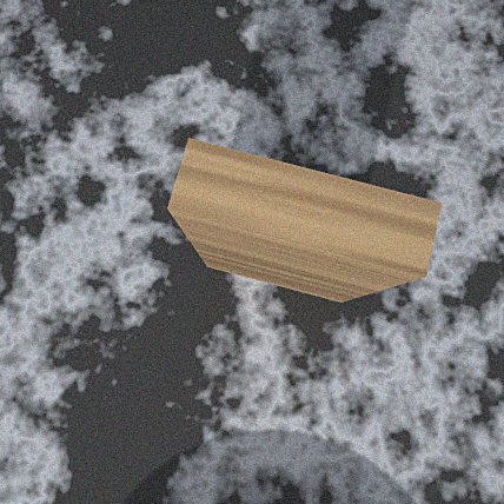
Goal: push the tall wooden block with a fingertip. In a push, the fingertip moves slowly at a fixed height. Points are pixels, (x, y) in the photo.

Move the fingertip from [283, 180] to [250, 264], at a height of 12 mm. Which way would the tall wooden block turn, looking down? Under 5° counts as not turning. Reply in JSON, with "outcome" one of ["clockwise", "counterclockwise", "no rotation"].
{"outcome": "counterclockwise"}
